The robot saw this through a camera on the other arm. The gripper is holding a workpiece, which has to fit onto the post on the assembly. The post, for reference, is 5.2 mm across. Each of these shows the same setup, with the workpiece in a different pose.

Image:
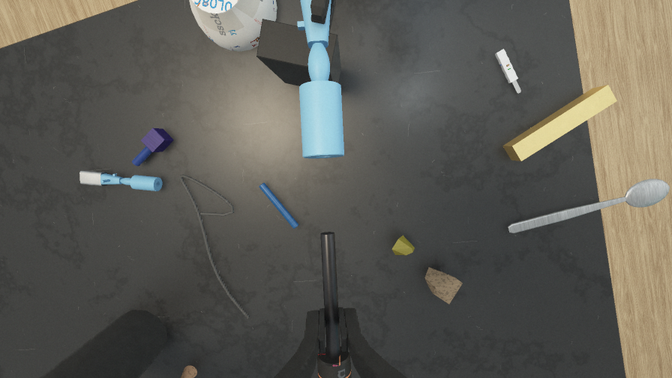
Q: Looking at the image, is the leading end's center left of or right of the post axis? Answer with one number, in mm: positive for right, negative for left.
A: 0.0
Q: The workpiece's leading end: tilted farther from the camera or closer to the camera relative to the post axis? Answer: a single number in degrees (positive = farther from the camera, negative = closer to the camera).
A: 0
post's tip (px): (327, 233)

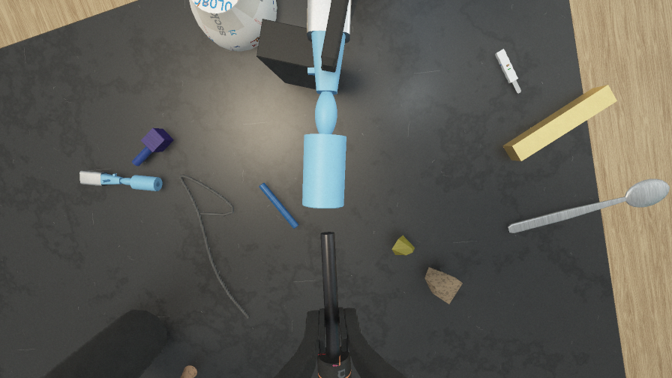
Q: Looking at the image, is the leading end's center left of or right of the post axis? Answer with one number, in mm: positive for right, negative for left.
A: -1.1
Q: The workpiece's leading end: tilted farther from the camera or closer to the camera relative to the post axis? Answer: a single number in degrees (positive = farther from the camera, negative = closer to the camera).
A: 3
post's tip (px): (327, 233)

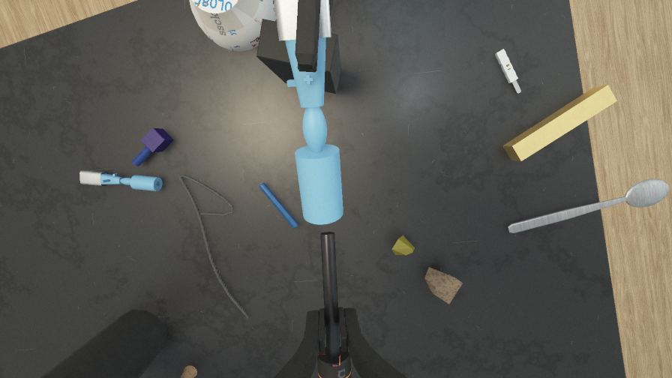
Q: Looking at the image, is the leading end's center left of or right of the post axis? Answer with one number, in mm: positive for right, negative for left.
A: -1.2
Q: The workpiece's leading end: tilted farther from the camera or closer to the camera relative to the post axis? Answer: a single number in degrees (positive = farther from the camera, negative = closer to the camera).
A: 24
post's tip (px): (327, 233)

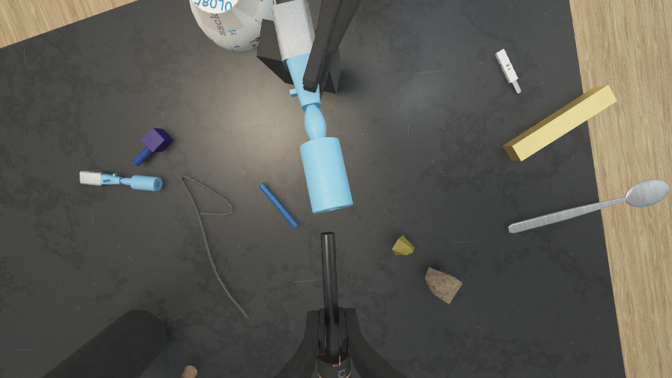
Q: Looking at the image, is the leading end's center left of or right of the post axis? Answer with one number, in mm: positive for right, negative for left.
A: 2.5
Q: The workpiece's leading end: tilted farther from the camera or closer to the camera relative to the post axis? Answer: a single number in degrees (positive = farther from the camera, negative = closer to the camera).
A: -10
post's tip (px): (327, 233)
